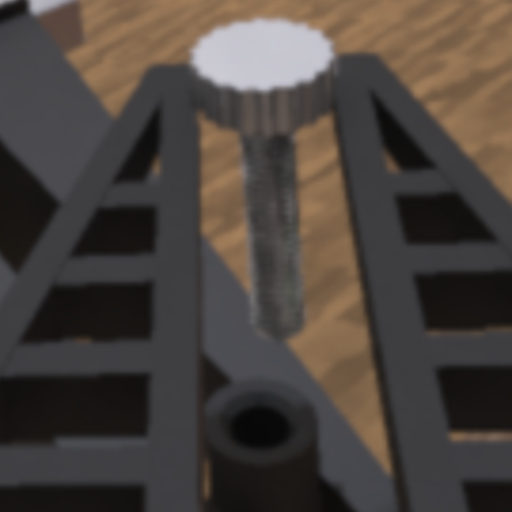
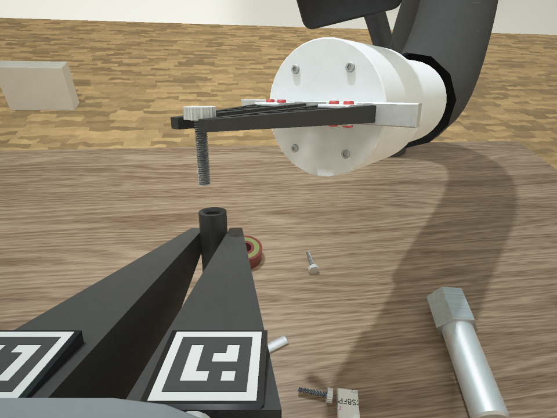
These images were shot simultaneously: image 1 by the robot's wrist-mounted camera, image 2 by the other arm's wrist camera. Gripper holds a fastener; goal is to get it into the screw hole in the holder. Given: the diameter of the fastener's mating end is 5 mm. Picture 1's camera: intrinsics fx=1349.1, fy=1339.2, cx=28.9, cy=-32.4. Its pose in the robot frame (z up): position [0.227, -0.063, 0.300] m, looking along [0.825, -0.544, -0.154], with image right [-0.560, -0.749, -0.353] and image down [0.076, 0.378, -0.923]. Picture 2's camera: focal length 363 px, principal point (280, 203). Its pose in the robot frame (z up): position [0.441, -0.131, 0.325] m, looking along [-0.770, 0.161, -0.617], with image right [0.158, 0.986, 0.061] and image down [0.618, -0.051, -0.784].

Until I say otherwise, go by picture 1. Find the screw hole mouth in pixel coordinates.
(259, 419)
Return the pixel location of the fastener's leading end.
(278, 324)
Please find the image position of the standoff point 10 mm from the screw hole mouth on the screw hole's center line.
(253, 341)
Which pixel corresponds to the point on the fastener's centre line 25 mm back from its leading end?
(264, 100)
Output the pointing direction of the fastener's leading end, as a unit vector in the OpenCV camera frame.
[0.13, 0.89, 0.43]
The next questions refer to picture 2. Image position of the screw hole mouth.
(212, 211)
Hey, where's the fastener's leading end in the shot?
(204, 184)
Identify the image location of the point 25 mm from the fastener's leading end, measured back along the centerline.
(200, 119)
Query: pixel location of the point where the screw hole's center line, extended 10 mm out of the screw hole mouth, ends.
(211, 187)
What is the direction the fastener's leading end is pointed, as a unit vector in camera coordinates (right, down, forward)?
[0.00, 0.95, 0.31]
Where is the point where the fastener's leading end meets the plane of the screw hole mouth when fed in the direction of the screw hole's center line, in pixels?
(206, 210)
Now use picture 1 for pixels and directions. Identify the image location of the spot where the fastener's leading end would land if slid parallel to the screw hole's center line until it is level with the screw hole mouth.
(284, 411)
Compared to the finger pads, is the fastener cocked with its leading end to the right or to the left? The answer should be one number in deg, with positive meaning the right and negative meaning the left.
0.0
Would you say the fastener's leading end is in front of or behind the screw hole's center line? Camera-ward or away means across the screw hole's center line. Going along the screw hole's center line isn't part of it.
Behind
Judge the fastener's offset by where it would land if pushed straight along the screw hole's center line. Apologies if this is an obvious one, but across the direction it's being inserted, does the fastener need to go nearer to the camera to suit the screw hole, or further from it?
nearer
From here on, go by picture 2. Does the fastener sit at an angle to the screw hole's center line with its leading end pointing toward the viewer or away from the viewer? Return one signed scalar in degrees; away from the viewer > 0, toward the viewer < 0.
0.3
